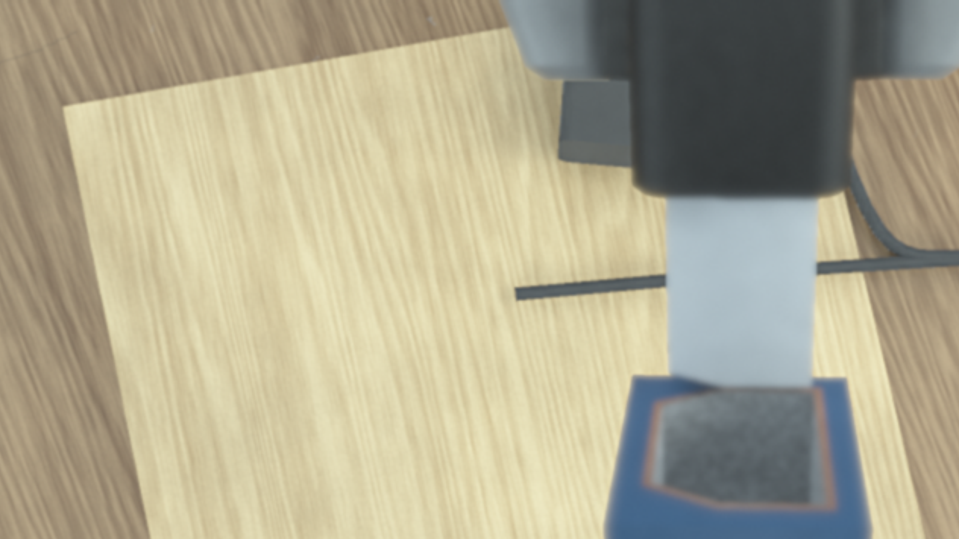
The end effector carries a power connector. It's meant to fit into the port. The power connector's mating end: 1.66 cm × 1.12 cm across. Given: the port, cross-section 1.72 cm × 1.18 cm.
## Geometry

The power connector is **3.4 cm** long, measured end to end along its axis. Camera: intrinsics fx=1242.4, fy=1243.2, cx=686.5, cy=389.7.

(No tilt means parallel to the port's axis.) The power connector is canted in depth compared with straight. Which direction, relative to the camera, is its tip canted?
Toward the camera
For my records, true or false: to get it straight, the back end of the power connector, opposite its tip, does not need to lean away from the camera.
True
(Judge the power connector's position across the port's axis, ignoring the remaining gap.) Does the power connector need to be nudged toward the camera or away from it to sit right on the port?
Toward it
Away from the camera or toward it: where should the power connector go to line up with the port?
Toward it
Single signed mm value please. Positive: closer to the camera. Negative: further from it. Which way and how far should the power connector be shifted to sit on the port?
16
